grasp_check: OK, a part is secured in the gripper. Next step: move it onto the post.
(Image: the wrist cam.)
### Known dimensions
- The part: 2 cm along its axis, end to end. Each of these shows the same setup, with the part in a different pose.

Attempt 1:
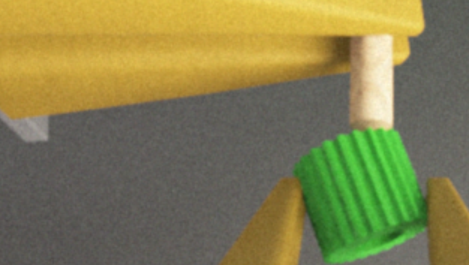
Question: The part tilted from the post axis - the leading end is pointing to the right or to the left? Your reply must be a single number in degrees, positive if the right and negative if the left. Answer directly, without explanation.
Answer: -21
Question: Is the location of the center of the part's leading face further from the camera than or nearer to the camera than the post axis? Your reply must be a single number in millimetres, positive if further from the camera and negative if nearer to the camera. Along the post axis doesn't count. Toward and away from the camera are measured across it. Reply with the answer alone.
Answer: -1.3
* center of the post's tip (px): (370, 126)
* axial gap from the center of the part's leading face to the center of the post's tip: 6.8 mm

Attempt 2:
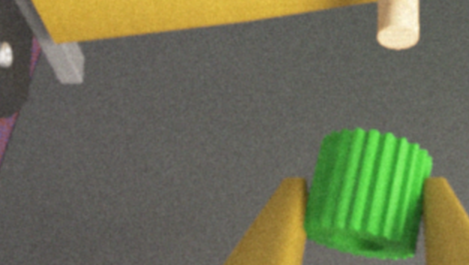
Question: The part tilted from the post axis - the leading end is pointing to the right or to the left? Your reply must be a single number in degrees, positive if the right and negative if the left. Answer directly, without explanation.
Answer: 11
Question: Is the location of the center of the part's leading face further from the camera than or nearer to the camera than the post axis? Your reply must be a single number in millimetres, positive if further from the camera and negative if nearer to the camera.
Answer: -0.6
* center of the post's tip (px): (397, 37)
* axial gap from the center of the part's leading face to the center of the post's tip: 28.3 mm

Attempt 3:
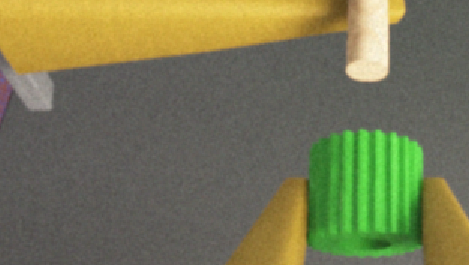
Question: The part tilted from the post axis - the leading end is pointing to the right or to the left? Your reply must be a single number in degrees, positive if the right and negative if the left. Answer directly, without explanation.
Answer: 0
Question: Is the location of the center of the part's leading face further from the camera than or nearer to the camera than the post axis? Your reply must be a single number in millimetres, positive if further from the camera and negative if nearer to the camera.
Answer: 0.0
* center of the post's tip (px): (367, 71)
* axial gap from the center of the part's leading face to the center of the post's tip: 19.2 mm

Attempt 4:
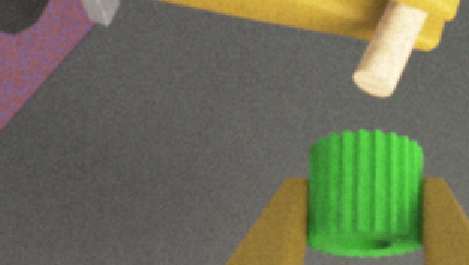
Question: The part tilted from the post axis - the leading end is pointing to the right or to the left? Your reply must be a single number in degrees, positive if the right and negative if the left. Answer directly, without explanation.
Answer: -22
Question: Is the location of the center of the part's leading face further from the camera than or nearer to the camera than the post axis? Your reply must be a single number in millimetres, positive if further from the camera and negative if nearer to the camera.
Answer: -1.7
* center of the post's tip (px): (372, 84)
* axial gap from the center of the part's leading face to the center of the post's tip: 15.9 mm

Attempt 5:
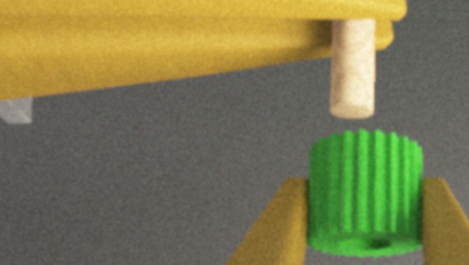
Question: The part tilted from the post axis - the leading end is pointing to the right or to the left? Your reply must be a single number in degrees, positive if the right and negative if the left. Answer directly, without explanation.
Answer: 0
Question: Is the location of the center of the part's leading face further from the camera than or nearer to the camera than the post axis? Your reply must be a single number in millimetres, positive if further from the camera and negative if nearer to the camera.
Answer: 0.2
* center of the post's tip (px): (351, 111)
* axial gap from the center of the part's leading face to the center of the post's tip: 8.8 mm

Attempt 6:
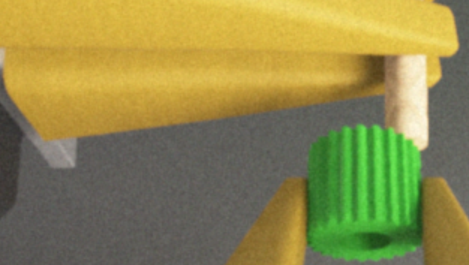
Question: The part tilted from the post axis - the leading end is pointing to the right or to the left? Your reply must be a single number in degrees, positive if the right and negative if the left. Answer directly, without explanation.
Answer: -2
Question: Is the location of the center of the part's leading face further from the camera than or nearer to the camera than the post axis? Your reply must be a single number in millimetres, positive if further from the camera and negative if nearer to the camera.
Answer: -0.5
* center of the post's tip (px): (406, 144)
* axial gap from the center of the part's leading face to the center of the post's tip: 2.6 mm

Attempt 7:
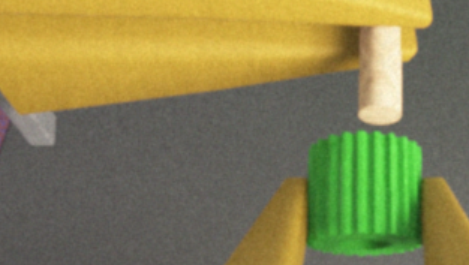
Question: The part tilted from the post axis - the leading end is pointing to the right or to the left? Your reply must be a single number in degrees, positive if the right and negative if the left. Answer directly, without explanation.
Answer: -1
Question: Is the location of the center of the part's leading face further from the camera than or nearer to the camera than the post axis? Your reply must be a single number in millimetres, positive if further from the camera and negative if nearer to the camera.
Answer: 0.2
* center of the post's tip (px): (379, 115)
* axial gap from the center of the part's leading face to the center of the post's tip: 8.4 mm

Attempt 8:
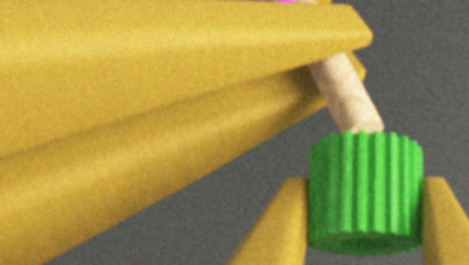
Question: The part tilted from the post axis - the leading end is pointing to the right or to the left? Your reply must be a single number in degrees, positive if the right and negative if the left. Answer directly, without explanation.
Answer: 26
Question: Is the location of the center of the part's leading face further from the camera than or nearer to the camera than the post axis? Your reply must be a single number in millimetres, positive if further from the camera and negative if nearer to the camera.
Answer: -3.6
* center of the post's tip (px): (364, 133)
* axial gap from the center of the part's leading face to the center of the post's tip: 6.4 mm
